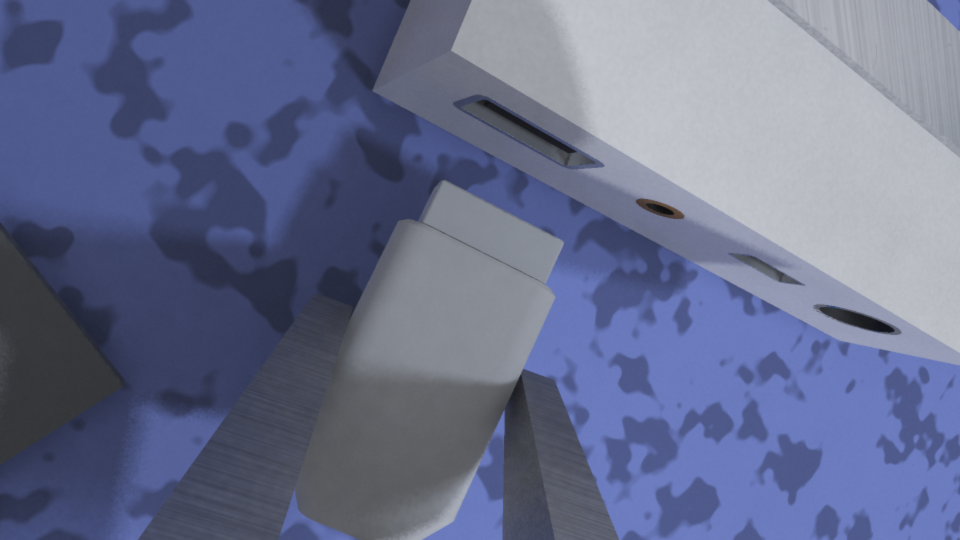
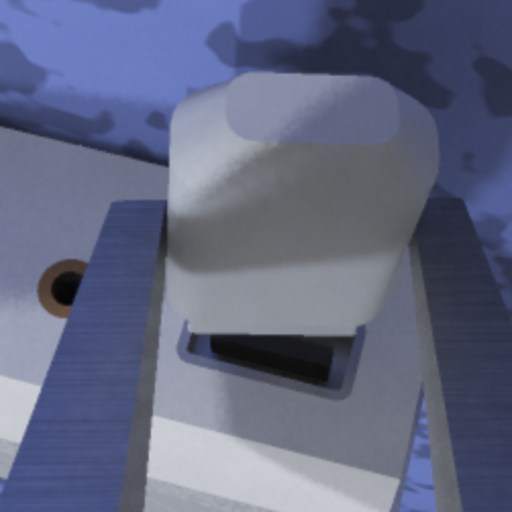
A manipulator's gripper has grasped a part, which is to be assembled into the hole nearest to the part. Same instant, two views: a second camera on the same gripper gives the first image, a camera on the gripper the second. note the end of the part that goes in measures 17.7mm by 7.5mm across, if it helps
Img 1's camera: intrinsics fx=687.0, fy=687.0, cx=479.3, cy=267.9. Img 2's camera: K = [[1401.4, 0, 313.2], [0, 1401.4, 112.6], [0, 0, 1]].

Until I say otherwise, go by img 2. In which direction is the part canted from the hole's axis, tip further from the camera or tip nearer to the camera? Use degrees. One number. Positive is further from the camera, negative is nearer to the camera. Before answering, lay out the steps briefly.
If it were straight, the part would be seen about 22° from end-on
It's seen about 21° from end-on
Its rear end leans 22 - 21 = 1° nearer to the camera, so its tip points further from the camera
Final answer: +1
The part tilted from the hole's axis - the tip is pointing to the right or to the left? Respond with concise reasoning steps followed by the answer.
Tip at (271, 301)
30 mm back along its center line: (297, 181)
If it were straight, that would be at (275, 174)
The difference has a component of 22.2 px to the right
At about 11.36 px/mm, that's 22.2 / 11.36 = 2.0 mm
Its rear end leans asin(2.0 / 30) = 4° that way, so its tip points to the left
Final answer: Left
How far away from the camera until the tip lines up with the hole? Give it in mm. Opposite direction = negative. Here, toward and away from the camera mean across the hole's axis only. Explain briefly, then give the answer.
Img 2: tip at (271, 301), hole at (271, 339)
Img 1: tip at (498, 213), hole at (529, 134)
Let g be the gap along the axis, d the offset away from img 2's camera, and s the offset to the right in img 2
s ≈ -0.1 mm
In img 2 it looks 4.0 mm out along the axis: 0.35 g + 0.94 d = 4.0
In img 1 it looks 10.9 mm out along the axis: 0.96 g + 0.28 d - 0.06 s = 10.9
Solving: g = 11.3 mm, d = 0.0 mm
Final answer: 0.0
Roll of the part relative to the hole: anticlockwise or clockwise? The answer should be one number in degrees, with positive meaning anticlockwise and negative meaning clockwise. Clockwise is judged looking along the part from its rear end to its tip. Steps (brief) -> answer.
Across its tip, its midline runs from (188, 299) to (353, 303)
Matched to the hole, that would run from (192, 279) to (351, 323)
So it's rolled about 15° anticlockwise
Final answer: +15
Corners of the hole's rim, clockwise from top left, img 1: (459, 106), (485, 98), (598, 163), (566, 165)
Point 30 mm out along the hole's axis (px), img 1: (444, 347)
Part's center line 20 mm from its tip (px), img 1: (432, 353)
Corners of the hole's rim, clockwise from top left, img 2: (205, 289), (357, 327), (341, 392), (185, 352)
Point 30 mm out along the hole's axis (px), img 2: (275, 229)
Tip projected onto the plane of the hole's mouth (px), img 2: (270, 338)
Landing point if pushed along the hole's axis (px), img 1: (529, 135)
